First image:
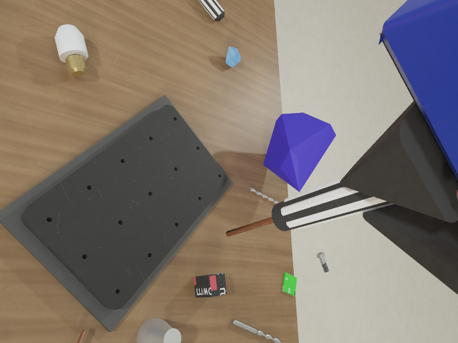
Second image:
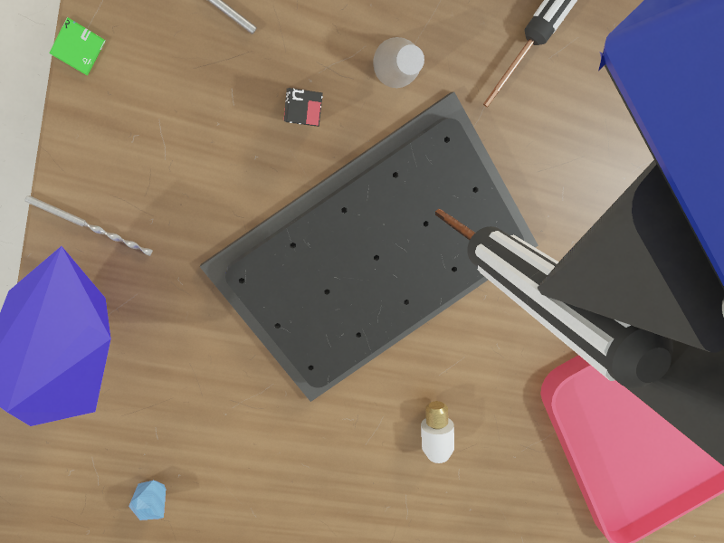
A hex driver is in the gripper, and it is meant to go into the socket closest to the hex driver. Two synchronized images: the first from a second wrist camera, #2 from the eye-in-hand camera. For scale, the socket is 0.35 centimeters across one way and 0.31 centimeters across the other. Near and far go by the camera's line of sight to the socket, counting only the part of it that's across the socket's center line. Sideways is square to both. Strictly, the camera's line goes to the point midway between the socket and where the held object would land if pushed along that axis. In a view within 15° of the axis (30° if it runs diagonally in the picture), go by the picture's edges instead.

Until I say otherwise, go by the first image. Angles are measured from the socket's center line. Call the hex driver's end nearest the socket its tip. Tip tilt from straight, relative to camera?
2° away from the camera.

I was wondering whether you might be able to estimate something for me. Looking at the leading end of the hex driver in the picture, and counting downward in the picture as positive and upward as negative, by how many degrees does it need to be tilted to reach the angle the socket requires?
-3°

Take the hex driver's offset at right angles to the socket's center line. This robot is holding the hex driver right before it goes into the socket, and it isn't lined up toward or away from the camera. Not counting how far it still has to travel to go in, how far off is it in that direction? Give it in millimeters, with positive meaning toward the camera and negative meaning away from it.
-4 mm

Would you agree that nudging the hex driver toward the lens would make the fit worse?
No

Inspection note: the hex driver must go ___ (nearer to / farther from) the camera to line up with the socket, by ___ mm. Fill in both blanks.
Nearer to, 4 mm

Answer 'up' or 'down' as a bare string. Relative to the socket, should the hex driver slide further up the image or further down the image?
down

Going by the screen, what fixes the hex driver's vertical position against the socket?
Bring it lower
